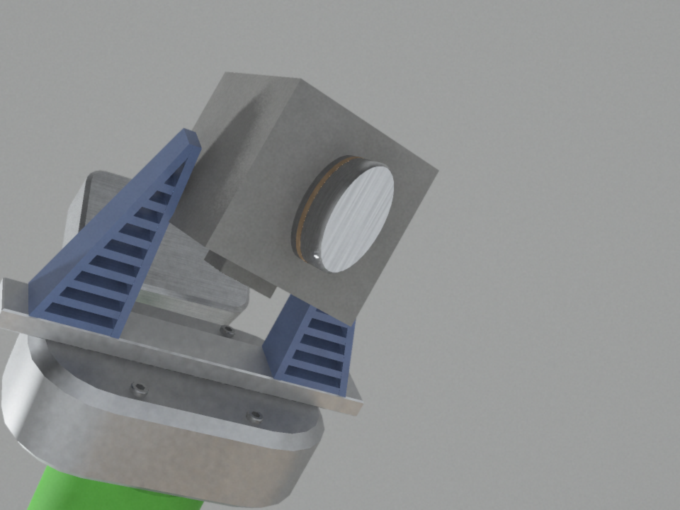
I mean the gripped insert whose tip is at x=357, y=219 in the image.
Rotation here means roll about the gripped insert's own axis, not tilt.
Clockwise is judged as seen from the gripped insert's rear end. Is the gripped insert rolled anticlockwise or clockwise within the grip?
Anticlockwise

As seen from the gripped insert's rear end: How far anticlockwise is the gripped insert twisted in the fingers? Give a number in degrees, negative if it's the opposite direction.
11

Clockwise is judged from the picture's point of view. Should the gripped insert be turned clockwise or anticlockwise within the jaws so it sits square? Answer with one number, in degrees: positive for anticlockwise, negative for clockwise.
11

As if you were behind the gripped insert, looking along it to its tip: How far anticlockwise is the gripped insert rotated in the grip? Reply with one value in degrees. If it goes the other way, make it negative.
11
